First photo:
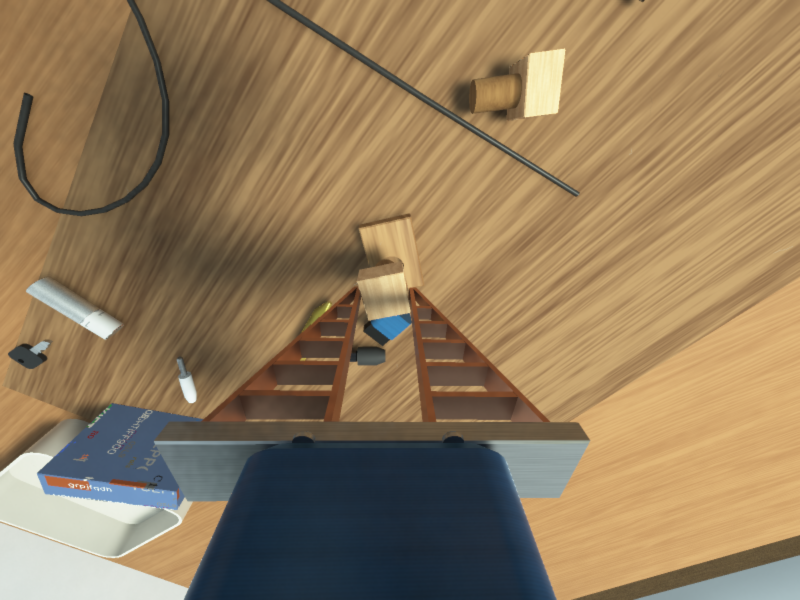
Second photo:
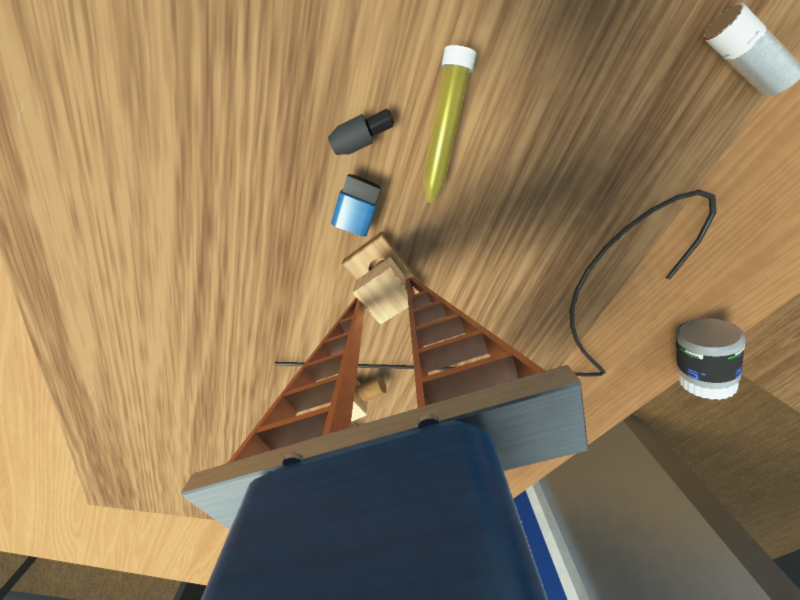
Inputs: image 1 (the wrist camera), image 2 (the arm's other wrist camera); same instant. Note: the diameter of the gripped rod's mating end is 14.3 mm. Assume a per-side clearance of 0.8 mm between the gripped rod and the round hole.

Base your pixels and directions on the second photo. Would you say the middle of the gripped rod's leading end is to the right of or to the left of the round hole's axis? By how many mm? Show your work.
Leading end at [386, 269], round hole at [380, 269]
Gap along the axis ≈ 3.5 mm
Pushed straight in, it lands at [386, 267]
Its miss has a component of 5.4 px to the right
Scale that way ≈ 1.53 px/mm
Offset = 5.4 / 1.53 = 3.5 mm
Final answer: 3.5 mm right
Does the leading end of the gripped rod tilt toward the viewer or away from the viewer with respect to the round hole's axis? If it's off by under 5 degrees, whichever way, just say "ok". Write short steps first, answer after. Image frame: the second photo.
If it were straight, the gripped rod would be seen about 23° from end-on
It's seen about 23° from end-on
Its tail end leans 23 - 23 = 0°
Final answer: ok
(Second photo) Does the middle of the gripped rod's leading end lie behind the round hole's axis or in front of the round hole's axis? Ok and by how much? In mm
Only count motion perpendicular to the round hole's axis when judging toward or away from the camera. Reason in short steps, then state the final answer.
The second photo: leading end at [386, 269], round hole at [380, 269]
The first photo: leading end at [386, 269], round hole at [392, 267]
Let g be the gap along the axis, d the offset away from the second photo's camera, and s the offset to the right in the second photo
s ≈ 3.5 mm
In the second photo it looks -0.2 mm out along the axis: 0.39 g + 0.92 d - 0.02 s = -0.2
In the first photo it looks 1.1 mm out along the axis: 0.37 g - 0.81 d - 0.45 s = 1.1
Solving: g = 3.6 mm, d = -1.7 mm
Final answer: 1.7 mm in front
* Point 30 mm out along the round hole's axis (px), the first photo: [392, 287]
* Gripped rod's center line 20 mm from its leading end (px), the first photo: [385, 282]
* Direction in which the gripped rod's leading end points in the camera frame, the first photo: [-0.03, -0.48, 0.88]
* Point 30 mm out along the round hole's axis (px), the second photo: [379, 290]
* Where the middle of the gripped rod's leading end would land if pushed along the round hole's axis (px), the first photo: [386, 267]
